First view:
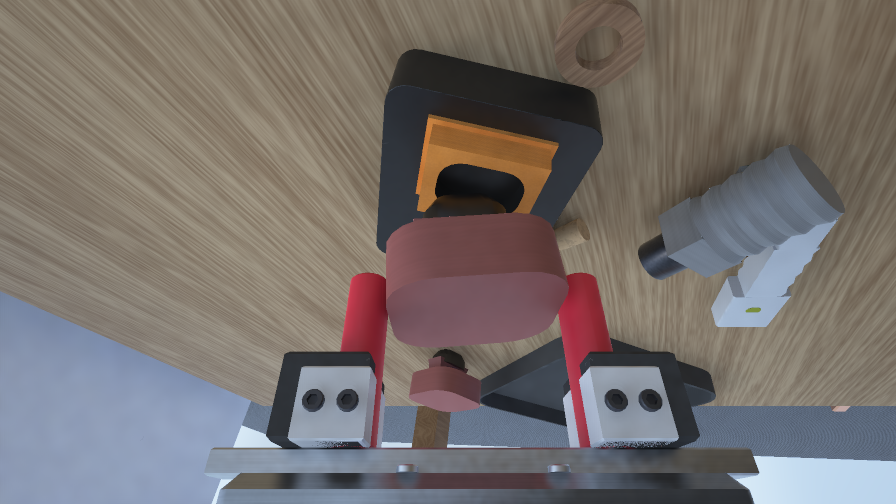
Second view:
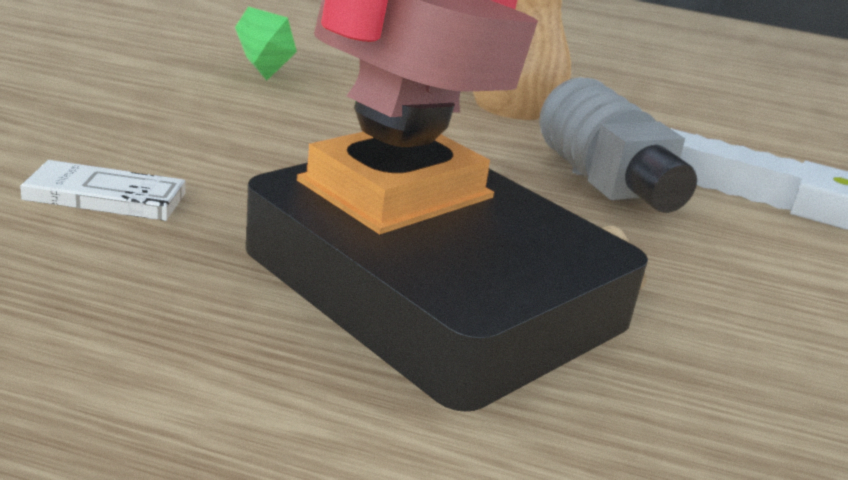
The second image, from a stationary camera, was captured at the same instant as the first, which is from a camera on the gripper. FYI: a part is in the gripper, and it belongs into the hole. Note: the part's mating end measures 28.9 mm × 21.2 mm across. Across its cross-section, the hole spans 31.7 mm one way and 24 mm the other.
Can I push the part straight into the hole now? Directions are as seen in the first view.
No. Tilt the part's tail end 11.1° left and 2.4° to the near side, pivoting on its leading end. Twist it 10.0° clockwise, as seen from its tail end. Shift the part 5 mm right and 2 mm to the near side. Then push it straight in.
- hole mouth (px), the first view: (478, 192)
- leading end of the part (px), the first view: (462, 208)
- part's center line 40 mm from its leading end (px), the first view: (475, 310)
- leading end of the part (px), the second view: (396, 135)
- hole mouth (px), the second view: (400, 151)
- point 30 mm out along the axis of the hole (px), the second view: (412, 54)
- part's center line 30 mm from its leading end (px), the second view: (425, 34)
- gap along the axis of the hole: 7 mm
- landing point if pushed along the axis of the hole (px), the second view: (394, 158)
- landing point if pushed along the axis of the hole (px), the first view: (464, 194)
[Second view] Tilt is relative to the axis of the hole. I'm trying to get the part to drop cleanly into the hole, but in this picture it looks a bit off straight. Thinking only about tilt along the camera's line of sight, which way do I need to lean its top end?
Toward the camera
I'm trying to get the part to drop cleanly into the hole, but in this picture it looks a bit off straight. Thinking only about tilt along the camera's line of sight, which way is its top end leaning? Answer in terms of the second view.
Away from the camera
